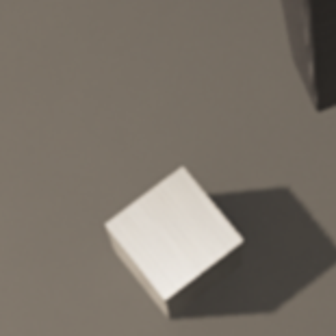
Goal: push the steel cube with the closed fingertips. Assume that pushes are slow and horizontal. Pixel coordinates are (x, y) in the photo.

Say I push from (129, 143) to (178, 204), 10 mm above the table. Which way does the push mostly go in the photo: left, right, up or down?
down

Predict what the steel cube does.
It slides, and turns clockwise by about 20° (seen from above).
